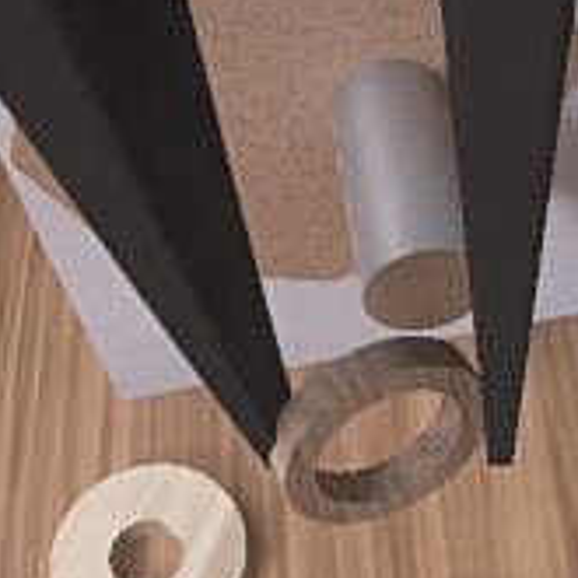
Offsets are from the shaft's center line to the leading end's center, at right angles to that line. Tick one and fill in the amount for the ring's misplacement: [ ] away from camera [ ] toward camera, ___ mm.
Toward camera, 8.9 mm
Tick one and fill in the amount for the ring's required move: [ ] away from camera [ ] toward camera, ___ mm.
Away from camera, 8.9 mm
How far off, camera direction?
8.9 mm too close to the camera.
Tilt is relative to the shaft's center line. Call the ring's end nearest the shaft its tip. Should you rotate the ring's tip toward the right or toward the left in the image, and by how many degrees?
Toward the right, 16°
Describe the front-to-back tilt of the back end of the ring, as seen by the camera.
Leaning toward the camera
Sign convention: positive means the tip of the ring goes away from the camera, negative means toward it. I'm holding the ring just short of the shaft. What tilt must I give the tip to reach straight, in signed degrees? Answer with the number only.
-4
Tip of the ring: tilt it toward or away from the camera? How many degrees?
Toward, 4°
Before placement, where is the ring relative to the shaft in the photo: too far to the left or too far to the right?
It's too far to the left.
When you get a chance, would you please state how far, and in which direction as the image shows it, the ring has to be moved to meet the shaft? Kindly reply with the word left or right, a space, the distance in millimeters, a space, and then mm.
right 12.6 mm
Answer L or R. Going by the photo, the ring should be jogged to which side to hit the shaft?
R
